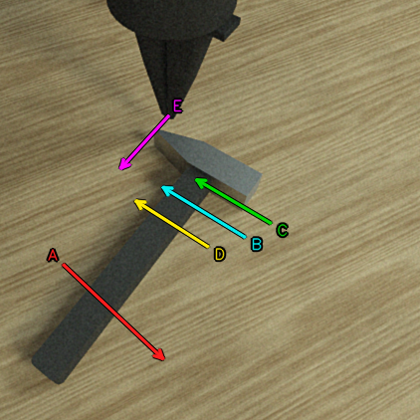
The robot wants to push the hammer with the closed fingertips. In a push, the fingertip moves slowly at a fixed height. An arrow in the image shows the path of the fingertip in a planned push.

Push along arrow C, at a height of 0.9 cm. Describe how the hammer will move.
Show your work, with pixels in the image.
The push goes from (270, 223) to (196, 179).
In the image, it goes mostly left.
The center of mass is at (202, 179).
The push's line passes through the center of mass.
Pushing left, through the center of mass, slides it with almost no turn.
Answer: It slides along with almost no turn.
